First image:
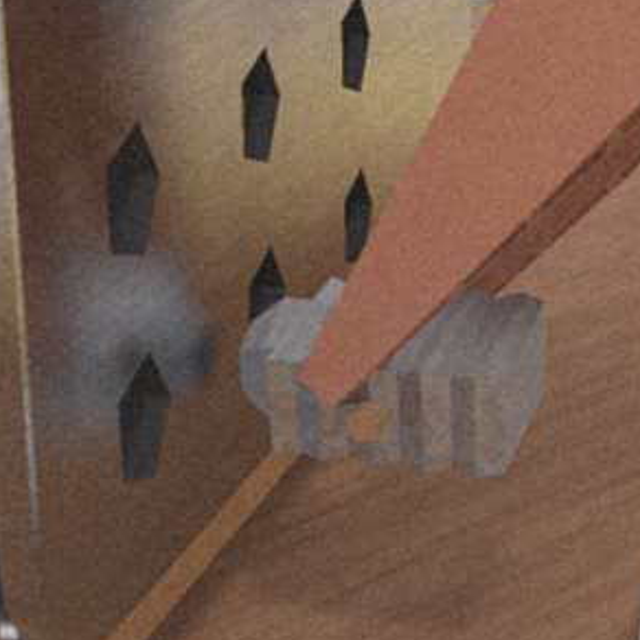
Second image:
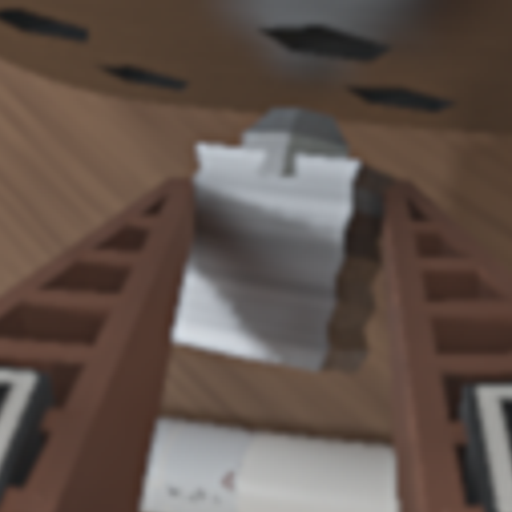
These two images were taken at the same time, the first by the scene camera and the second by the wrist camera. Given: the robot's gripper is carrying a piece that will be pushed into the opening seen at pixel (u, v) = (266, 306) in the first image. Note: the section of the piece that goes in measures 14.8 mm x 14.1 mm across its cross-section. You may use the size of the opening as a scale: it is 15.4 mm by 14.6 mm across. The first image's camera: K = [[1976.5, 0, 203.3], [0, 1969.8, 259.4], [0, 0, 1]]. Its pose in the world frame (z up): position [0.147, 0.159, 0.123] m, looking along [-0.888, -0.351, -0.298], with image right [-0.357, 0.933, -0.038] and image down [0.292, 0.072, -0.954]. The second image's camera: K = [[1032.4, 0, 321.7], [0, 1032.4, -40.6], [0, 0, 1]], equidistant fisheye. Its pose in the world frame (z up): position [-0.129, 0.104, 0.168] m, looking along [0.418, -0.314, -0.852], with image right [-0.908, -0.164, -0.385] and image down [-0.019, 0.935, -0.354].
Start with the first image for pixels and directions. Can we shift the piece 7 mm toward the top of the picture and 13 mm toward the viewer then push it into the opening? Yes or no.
No. That move goes the wrong way. Roll the piece 5° clockwise, as seen from its tail end. Move the piece 7 mm toward the top of the picture and 13 mm away from the viewer. Then guide it straight in.
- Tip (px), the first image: (250, 357)
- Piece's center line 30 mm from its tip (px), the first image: (490, 380)
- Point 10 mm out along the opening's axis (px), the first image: (339, 312)
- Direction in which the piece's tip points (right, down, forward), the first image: [-0.93, -0.07, 0.35]
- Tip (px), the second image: (304, 115)
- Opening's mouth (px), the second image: (401, 99)
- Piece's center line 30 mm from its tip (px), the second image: (268, 326)
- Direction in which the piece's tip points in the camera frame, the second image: [0.16, -0.94, 0.31]
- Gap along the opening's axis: 3 mm
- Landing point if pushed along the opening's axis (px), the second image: (308, 94)
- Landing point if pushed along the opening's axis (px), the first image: (227, 355)
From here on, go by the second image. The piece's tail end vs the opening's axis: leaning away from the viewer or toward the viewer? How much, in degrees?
0°
